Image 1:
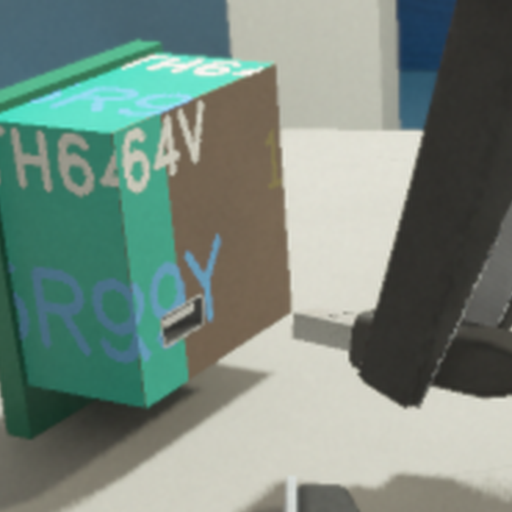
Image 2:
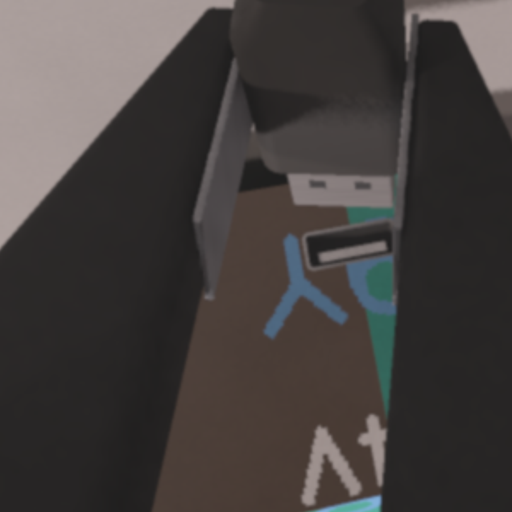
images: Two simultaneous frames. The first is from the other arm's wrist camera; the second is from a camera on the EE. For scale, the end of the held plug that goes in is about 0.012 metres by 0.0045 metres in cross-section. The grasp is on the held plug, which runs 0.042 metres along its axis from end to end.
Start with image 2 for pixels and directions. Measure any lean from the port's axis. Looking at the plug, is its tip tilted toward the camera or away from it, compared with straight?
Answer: toward
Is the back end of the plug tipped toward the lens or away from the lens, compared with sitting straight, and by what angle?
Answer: Away from the lens, 4°
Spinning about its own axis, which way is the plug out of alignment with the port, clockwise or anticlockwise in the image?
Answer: It's out clockwise.
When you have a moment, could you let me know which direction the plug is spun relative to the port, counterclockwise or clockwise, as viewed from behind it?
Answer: Clockwise
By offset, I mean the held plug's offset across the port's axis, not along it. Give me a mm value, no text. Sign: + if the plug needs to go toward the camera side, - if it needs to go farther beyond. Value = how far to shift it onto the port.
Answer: -3.5
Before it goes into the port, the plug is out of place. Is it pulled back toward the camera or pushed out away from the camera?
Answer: Pulled back
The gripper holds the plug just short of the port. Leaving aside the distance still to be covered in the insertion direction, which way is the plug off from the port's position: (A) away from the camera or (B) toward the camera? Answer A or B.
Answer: B
